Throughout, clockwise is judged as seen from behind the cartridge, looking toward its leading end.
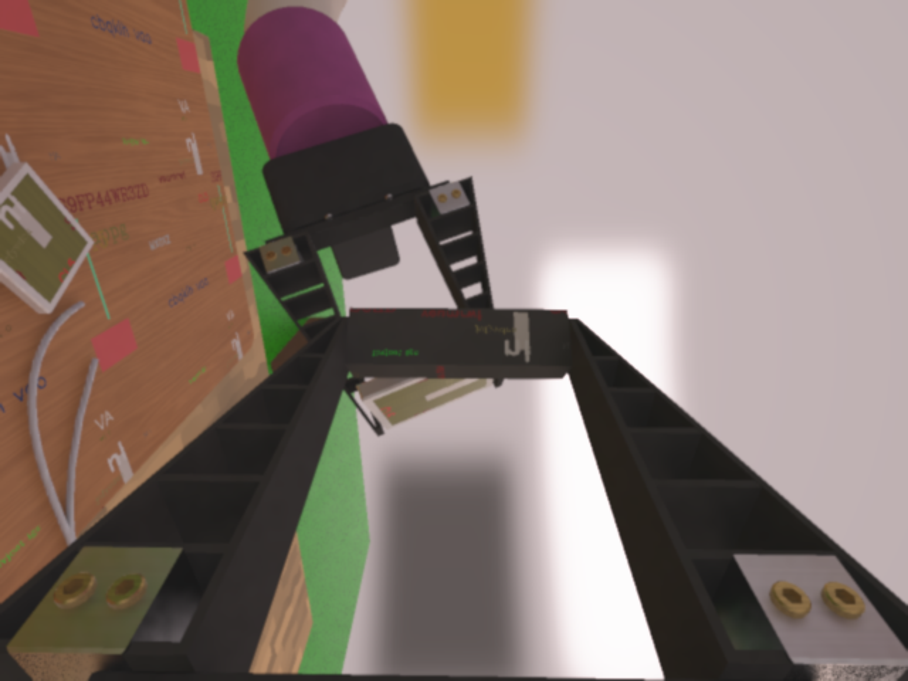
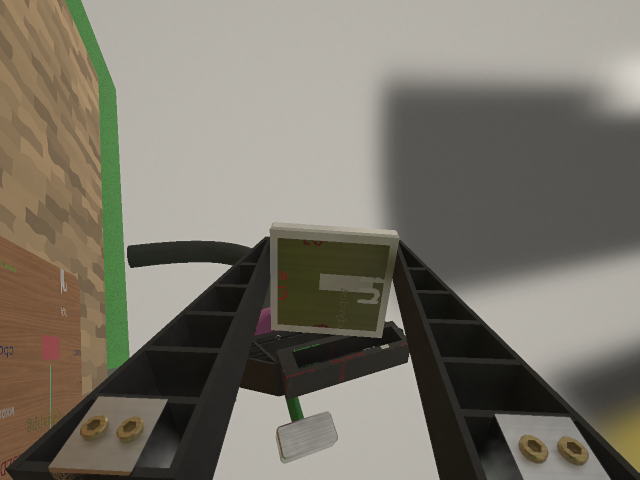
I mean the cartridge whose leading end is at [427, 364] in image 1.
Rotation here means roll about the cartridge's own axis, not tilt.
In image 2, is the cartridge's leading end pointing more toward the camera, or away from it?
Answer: Away

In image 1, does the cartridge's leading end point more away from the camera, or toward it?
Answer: Toward

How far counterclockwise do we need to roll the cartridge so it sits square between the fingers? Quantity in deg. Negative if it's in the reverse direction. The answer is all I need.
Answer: 0.0
